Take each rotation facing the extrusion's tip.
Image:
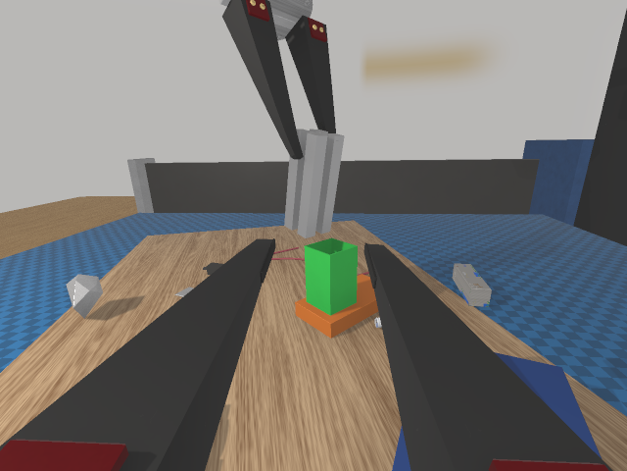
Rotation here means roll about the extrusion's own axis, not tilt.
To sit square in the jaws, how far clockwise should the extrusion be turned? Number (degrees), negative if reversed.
-1
